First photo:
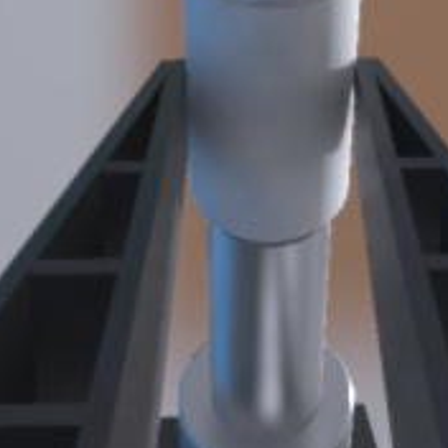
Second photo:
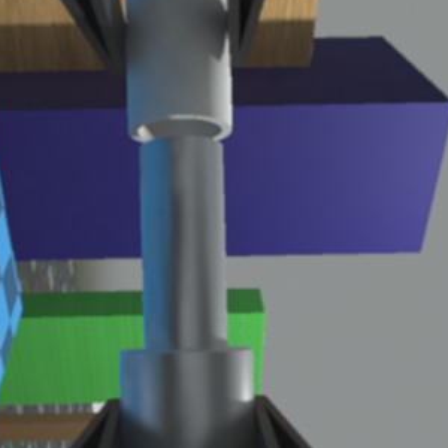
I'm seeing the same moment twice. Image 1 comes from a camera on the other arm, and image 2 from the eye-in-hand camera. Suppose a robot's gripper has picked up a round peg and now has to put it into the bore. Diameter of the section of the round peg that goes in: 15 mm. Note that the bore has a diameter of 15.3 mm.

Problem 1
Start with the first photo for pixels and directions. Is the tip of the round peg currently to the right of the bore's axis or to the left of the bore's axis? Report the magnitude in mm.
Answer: 0.1 mm right

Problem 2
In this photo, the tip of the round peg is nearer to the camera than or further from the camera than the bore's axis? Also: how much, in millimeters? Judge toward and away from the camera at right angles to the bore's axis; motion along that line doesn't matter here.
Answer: 0.0 mm

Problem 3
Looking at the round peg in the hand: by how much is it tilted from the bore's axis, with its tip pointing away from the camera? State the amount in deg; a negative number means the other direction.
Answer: 0

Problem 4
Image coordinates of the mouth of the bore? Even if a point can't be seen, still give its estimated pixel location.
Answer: (268, 180)

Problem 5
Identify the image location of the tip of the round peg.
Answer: (269, 199)

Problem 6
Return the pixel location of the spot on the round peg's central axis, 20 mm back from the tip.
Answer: (267, 311)

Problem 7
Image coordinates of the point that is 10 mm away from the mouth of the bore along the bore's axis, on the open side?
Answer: (267, 240)

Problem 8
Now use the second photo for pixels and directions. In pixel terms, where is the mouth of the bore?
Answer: (180, 131)

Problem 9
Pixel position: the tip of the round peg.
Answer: (180, 147)

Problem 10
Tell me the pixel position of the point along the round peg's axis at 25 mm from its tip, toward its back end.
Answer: (184, 285)

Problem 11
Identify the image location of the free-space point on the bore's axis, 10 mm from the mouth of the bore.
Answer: (181, 186)

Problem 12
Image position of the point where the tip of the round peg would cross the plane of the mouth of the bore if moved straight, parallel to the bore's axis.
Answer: (180, 131)

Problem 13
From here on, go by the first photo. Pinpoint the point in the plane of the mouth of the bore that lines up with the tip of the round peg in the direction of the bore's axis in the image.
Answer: (269, 180)

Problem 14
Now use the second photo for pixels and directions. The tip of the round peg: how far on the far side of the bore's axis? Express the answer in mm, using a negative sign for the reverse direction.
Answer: -0.1
